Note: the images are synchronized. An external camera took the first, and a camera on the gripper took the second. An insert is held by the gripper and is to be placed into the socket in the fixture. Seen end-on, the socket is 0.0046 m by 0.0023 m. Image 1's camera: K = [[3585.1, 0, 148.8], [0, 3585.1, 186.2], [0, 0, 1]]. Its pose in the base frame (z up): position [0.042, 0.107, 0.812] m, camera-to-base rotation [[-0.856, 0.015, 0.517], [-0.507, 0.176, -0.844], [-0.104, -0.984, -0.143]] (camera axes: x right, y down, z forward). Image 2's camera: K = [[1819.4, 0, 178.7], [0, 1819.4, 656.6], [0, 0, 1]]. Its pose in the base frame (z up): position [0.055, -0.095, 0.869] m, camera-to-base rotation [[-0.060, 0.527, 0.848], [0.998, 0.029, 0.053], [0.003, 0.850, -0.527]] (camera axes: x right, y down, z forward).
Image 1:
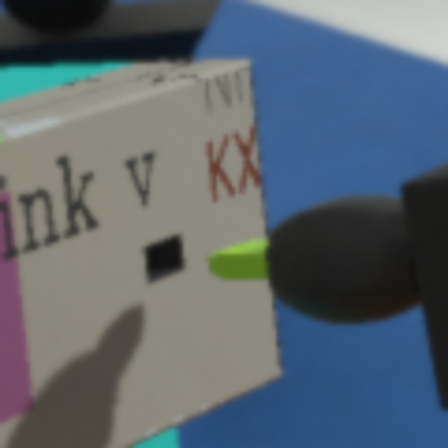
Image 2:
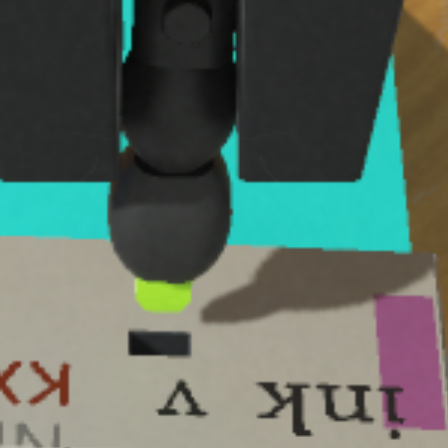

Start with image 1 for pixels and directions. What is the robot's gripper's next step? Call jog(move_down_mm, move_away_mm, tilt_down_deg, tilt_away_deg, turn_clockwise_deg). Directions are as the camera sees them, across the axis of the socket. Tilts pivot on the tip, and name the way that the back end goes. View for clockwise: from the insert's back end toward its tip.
jog(-0.1, 0.0, 0, 0, 0)
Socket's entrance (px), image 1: (164, 258)
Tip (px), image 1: (218, 260)
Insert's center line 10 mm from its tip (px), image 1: (355, 259)
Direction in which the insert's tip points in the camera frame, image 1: [-0.86, 0.02, 0.52]
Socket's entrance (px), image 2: (159, 343)
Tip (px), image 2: (162, 306)
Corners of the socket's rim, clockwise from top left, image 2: (129, 331), (189, 333), (189, 355), (129, 353)
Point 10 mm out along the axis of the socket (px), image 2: (166, 251)
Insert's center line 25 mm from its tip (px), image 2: (182, 37)
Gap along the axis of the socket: 4.0 mm
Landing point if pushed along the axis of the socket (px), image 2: (159, 342)
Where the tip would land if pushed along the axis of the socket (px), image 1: (164, 260)
